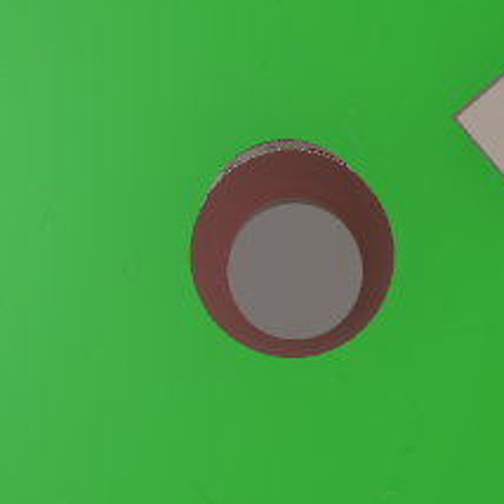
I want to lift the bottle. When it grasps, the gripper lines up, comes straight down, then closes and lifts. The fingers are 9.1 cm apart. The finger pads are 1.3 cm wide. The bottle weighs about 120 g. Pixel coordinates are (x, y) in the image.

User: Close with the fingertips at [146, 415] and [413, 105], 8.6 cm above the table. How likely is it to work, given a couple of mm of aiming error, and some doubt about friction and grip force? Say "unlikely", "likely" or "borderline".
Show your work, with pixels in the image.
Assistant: Way in: clear.
The fingers overlap it by 3.0 cm from their tips.
Width at the pads: 3.9 cm
Once gripped, the pads press on it about 30° from head-on.
Weight: about 120 g
Center of mass: [289, 241], 0.2 cm horizontally from the middle of where it's gripped
The pads can hold that.
Answer: likely
